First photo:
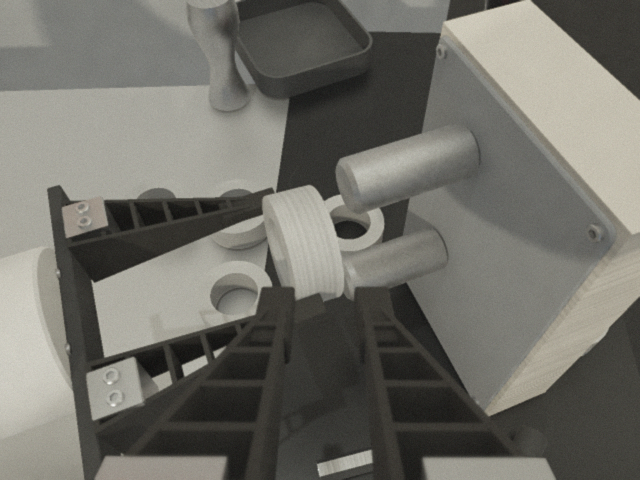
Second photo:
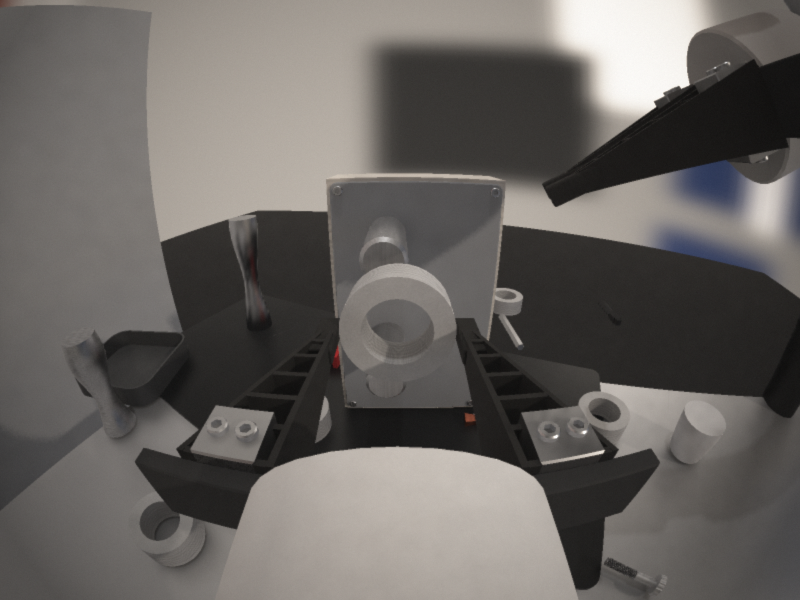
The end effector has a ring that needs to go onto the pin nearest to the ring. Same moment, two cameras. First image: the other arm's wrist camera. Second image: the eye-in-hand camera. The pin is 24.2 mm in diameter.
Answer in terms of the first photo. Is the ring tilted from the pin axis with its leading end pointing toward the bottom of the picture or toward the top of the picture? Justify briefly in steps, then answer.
Leading end at (323, 241)
10 mm back along its center line: (301, 247)
If it were straight, that would be at (301, 248)
The difference has a component of 1.3 px toward the top of the picture
At about 2.34 px/mm, that's 1.3 / 2.34 = 0.6 mm
Its rear end leans asin(0.6 / 10) = 3° that way, so its leading end points toward the bottom of the picture
=> down
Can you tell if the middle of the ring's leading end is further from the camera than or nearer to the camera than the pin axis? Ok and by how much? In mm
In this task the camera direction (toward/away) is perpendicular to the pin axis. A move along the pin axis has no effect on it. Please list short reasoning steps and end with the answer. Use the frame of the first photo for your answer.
The first photo: leading end at (323, 241), pin at (344, 188)
The second photo: leading end at (398, 314), pin at (383, 261)
Let g be the gap along the axis, d the offset away from the first photo's camera, and s the offset downward in the first photo
s ≈ 18.3 mm
In the first photo it looks 15.7 mm out along the axis: 0.97 g + 0.26 d - 0.01 s = 15.7
In the second photo it looks 23.4 mm out along the axis: 0.32 g + 0.84 d + 0.43 s = 23.4
Solving: g = 12.7 mm, d = 13.6 mm
=> further, 13.6 mm
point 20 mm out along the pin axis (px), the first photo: (299, 202)
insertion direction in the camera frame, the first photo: [0.93, -0.31, 0.19]
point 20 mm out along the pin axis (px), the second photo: (381, 276)
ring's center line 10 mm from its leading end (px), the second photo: (398, 323)
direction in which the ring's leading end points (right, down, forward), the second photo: [0.04, -0.34, 0.94]
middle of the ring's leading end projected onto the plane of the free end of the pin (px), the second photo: (398, 302)
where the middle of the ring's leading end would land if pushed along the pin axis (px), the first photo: (350, 231)
